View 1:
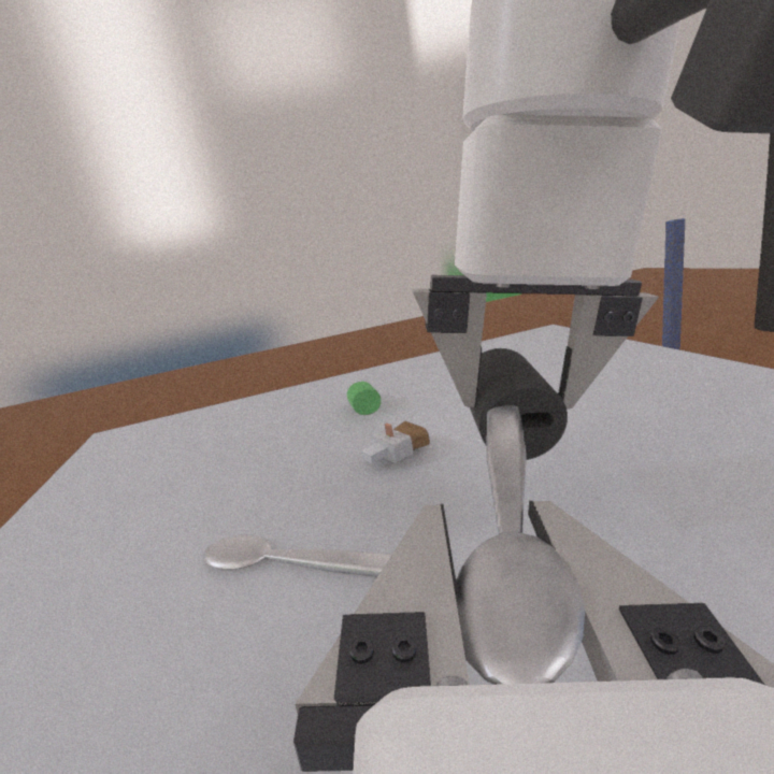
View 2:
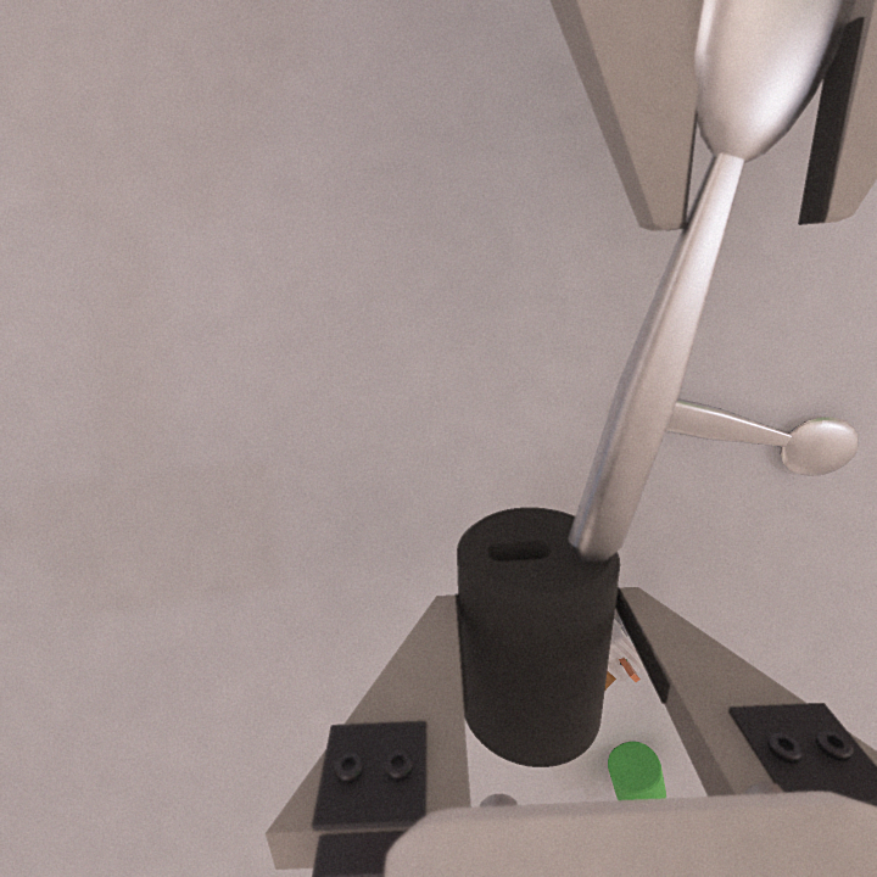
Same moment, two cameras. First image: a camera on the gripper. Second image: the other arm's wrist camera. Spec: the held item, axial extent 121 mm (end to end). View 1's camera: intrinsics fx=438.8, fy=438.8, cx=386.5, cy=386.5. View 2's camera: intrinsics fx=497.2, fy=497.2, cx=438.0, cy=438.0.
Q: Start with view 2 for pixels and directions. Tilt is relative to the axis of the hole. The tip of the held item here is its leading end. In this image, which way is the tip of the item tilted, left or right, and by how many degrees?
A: Left, 12 degrees
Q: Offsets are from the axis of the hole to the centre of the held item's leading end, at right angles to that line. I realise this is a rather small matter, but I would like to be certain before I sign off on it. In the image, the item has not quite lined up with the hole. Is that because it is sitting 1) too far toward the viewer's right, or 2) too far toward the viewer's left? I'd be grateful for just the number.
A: 1
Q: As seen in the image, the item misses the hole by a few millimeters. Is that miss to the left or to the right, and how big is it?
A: To the right, 16 mm
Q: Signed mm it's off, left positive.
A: -16 mm
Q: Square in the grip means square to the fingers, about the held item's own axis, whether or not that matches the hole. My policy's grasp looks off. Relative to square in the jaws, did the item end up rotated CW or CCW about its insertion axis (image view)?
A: CCW
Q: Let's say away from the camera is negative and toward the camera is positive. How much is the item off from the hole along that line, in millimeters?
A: +1 mm
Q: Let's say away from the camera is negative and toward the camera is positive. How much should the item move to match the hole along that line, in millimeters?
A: -1 mm
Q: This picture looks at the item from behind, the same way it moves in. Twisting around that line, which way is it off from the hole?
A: Counterclockwise.
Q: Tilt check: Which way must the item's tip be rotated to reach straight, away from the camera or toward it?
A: The tip must be rotated 4° away from the camera.
